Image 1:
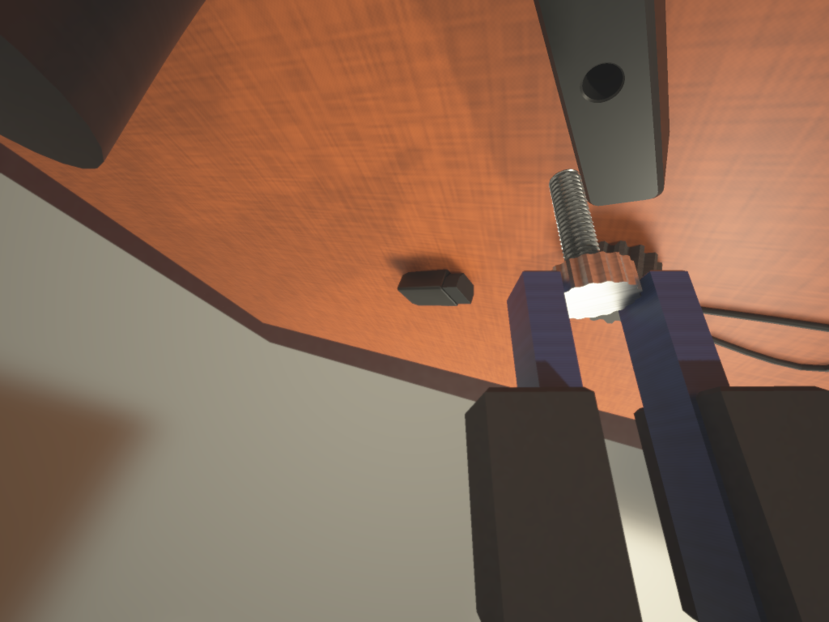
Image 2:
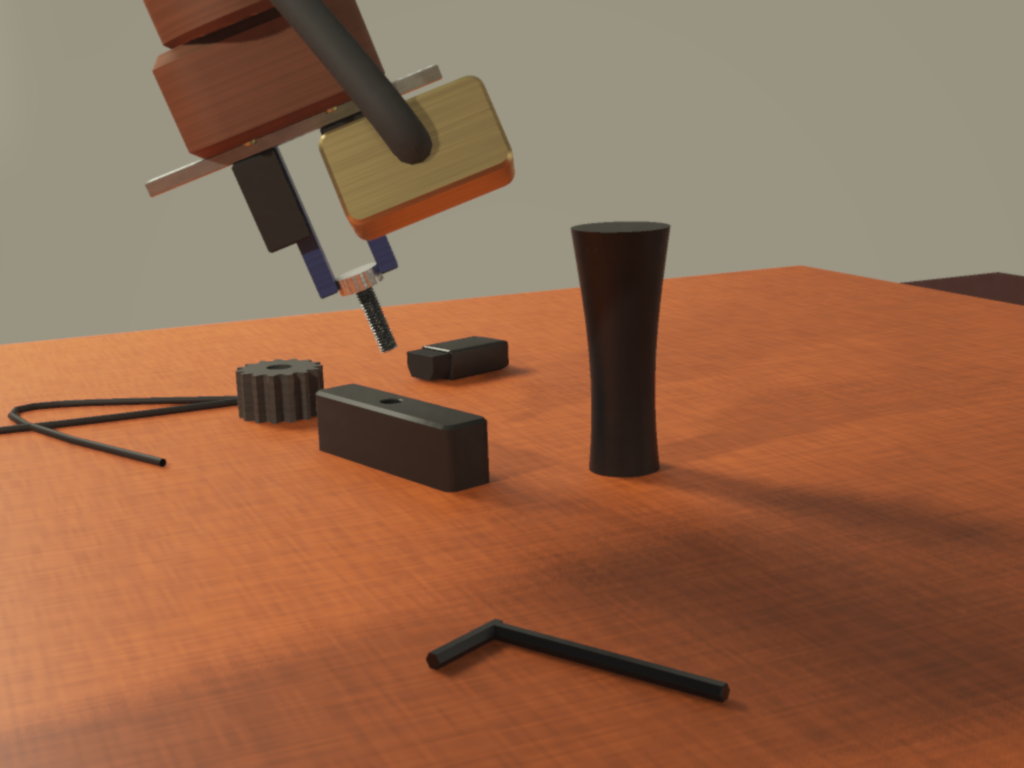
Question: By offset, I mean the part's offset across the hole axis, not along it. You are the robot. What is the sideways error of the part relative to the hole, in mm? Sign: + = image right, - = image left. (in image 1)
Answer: -3 mm
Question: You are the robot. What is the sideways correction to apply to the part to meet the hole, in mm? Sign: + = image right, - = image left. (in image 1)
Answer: +3 mm
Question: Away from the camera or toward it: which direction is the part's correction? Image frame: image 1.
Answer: Toward the camera.
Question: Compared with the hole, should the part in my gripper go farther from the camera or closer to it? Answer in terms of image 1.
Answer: It should go closer to the camera.
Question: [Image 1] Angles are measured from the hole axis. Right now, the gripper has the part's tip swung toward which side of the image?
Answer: Left
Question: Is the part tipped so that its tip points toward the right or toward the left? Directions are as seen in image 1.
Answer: Its tip points toward the left.
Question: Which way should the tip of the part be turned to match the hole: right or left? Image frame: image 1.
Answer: Right
